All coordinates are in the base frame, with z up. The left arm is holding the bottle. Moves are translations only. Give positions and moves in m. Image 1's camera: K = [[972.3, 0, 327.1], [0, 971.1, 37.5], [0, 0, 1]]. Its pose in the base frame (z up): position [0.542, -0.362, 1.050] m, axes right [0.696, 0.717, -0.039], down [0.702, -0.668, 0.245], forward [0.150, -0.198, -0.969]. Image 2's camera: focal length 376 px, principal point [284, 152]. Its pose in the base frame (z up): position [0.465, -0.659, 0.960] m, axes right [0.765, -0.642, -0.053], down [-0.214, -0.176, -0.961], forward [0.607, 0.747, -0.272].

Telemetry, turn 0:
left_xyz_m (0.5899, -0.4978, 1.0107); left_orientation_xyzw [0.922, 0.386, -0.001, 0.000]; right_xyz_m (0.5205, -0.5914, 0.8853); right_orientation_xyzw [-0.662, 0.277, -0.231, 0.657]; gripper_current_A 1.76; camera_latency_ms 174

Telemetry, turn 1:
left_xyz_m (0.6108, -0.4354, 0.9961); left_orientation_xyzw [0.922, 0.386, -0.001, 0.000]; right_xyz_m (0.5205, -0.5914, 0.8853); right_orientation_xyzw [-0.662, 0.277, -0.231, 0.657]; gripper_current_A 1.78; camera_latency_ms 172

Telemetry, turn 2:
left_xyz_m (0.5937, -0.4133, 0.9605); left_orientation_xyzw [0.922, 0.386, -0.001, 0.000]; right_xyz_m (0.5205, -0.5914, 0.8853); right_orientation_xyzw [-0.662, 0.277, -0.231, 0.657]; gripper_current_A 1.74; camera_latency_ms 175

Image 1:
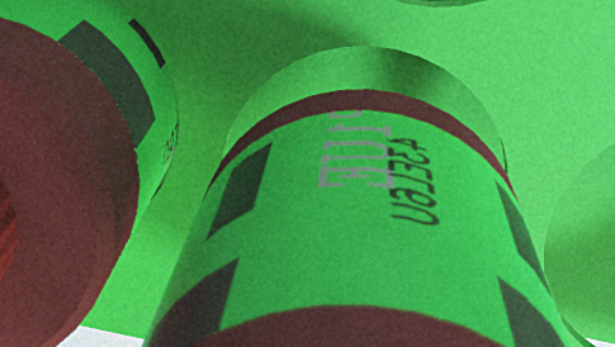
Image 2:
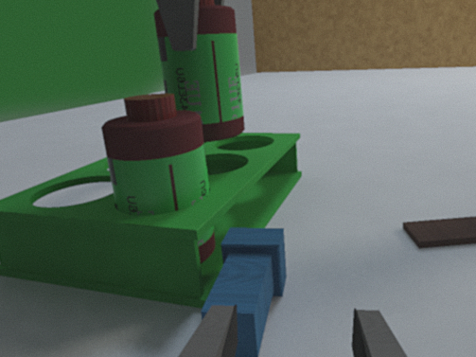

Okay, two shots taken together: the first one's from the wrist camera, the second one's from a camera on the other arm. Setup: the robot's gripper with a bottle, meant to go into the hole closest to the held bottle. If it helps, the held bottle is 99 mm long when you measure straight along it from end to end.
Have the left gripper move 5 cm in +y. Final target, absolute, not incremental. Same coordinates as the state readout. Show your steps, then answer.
Now at (0.5937, -0.4133, 0.9605)
Move by (0.0000, 0.0500, 0.0000)
x: 0.5937 + 0.0000 = 0.5937
y: -0.4133 + 0.0500 = -0.3633
z: 0.9605 + 0.0000 = 0.9605
So: (0.5937, -0.3633, 0.9605)
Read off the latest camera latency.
175 ms
